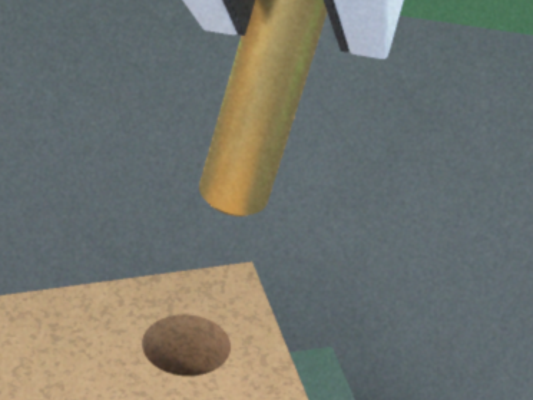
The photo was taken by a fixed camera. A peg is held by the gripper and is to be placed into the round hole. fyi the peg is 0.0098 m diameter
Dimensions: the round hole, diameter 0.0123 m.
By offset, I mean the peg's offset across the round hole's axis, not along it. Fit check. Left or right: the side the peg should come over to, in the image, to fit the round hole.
Left
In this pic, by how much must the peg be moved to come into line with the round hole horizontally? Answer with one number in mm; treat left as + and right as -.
+4.6 mm
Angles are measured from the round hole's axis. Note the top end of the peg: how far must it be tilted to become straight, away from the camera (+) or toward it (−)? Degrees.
-5°
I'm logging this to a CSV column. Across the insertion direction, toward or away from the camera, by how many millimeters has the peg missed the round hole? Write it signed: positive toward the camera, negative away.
-14.9
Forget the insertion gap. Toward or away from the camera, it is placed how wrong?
Too far away from the camera
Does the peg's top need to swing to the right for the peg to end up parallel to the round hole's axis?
no
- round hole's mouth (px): (186, 344)
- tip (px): (231, 199)
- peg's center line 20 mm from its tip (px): (267, 78)
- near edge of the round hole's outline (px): (183, 376)
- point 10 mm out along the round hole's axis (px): (190, 291)
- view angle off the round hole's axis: 46°
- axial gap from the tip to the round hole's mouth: 14.2 mm
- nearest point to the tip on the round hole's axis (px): (192, 268)
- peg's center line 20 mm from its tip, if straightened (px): (242, 82)
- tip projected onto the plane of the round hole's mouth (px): (224, 275)
